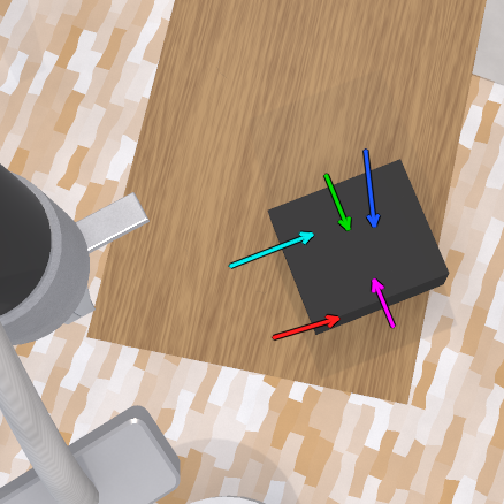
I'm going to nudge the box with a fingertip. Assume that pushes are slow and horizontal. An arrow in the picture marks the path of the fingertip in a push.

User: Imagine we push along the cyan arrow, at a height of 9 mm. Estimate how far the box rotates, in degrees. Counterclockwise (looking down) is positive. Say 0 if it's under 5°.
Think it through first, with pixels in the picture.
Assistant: The push goes from (231, 265) to (311, 234).
In the picture, it goes mostly right.
The center of mass is at (357, 248).
The push's line passes above the center of mass.
Pushing right, above the center of mass, turns it clockwise.
Answer: -15
